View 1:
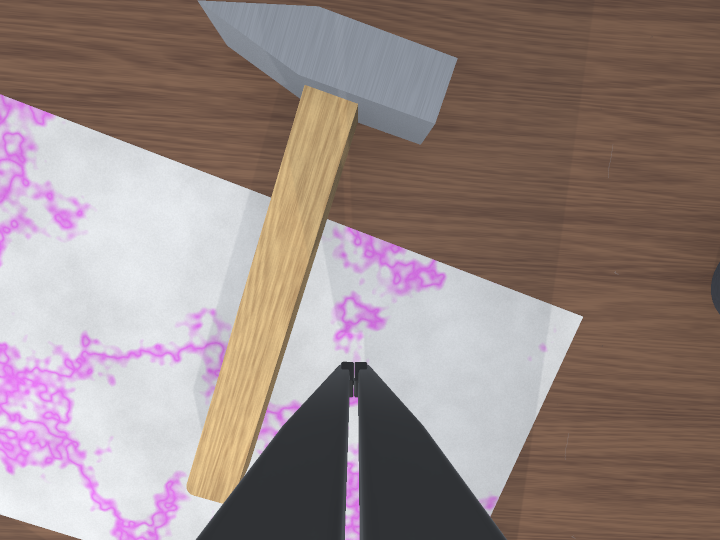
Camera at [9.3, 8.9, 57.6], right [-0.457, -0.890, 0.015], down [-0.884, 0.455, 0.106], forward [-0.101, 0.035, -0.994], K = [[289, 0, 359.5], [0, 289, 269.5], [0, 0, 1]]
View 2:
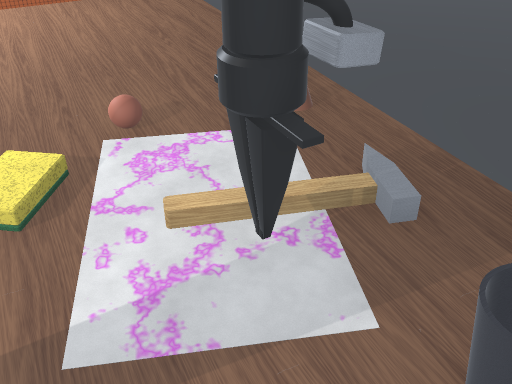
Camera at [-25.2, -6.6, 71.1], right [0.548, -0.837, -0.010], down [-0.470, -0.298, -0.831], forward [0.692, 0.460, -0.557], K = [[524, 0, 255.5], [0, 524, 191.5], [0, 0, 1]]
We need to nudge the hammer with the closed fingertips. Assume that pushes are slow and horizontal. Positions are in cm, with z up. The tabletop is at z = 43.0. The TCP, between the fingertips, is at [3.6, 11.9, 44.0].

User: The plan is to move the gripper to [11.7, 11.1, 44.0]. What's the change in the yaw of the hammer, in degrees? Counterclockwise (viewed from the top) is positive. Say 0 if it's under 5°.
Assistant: -21
